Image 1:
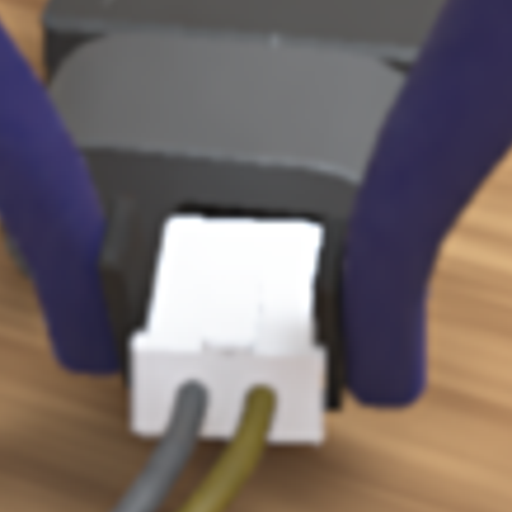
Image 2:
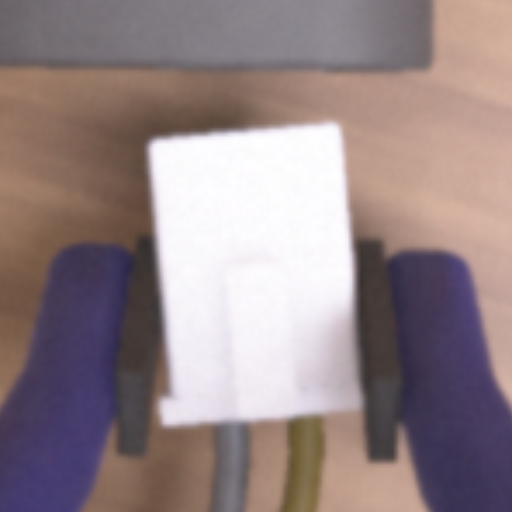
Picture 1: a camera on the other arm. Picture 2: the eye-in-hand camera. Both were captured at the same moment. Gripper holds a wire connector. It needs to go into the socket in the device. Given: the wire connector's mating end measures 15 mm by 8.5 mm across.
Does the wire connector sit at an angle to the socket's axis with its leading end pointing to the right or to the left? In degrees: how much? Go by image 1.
5 degrees left
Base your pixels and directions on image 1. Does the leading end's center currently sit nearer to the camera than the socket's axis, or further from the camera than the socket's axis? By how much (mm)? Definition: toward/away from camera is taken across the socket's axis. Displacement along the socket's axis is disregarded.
2.2 mm nearer
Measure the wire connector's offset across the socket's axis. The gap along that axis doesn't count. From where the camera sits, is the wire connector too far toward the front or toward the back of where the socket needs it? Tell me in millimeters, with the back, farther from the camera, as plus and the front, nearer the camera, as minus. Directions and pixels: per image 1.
-2.2 mm
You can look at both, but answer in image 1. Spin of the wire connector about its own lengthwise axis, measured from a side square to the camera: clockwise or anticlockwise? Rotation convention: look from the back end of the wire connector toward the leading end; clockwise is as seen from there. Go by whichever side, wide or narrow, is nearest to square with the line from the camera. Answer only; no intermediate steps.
anticlockwise
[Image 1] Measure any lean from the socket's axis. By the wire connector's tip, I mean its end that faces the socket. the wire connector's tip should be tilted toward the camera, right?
yes
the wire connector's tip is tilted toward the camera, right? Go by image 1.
no
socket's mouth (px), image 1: x=255, y=248
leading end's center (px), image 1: x=246, y=260
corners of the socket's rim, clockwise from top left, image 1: x=175, y=200, x=337, y=217, x=334, y=296, x=177, y=279
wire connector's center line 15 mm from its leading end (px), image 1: x=233, y=349
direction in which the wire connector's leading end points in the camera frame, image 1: [0.11, -0.60, 0.79]
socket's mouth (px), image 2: x=244, y=68
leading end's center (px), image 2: x=243, y=134
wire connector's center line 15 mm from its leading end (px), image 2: x=260, y=321
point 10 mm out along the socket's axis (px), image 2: x=242, y=191
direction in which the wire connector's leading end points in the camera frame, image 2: [-0.09, -1.00, 0.02]
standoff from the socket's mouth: 5.3 mm
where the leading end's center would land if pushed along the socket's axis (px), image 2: x=244, y=68
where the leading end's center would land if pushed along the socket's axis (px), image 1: x=256, y=229
